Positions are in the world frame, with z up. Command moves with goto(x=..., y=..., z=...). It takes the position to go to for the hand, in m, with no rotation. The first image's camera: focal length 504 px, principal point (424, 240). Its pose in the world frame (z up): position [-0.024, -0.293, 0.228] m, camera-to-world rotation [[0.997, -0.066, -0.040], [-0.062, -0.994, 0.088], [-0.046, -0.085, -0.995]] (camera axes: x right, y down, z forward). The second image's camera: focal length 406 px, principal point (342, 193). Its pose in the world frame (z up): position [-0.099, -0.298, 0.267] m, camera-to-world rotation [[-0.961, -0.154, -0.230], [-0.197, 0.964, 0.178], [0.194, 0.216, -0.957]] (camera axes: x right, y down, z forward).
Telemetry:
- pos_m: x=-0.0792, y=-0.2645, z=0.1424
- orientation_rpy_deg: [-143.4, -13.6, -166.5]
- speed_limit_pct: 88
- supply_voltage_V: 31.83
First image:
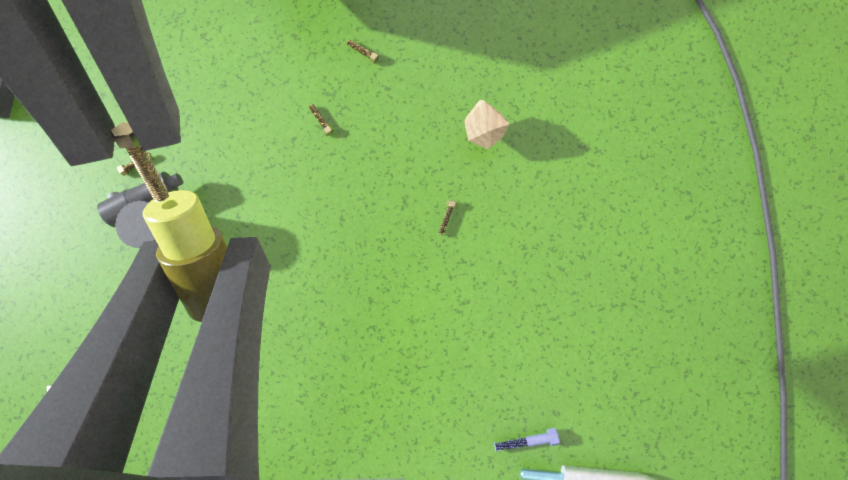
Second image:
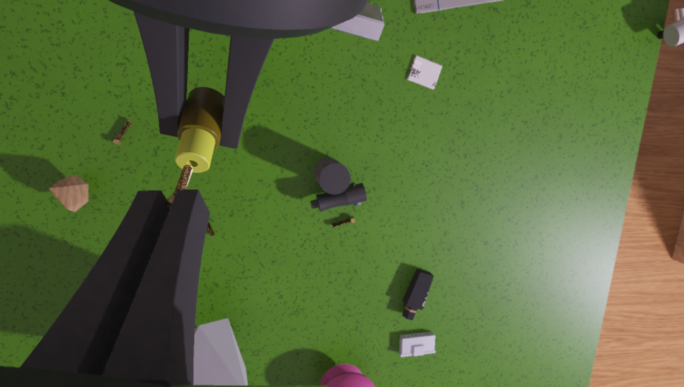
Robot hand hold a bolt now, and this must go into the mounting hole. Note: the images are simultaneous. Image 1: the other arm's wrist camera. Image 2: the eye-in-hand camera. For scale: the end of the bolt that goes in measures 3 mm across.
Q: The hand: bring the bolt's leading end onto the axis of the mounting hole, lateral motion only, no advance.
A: goto(x=-0.0797, y=-0.2629, z=0.1408)
